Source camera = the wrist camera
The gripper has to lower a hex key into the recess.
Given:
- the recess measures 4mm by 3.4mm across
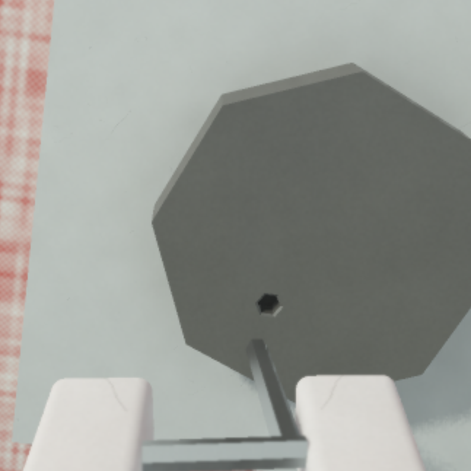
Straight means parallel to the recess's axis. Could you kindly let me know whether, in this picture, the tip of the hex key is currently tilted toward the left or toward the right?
The tip is tilted toward the left.
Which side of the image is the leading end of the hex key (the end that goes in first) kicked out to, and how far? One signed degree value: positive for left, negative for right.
3°
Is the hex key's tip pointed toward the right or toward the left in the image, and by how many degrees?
Toward the left, 3°
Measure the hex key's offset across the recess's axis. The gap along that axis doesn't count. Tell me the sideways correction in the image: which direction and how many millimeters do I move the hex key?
Right, 3.0 mm
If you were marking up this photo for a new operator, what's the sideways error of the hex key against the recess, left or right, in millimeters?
Left, 3.0 mm
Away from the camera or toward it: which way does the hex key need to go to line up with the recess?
toward
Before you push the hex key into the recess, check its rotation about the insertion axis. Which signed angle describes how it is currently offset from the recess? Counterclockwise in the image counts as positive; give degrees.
+9°
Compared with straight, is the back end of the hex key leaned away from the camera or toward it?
Toward the camera
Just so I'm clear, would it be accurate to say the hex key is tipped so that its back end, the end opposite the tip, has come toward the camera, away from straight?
Yes
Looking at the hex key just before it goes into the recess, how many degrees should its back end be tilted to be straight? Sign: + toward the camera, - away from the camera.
-10°
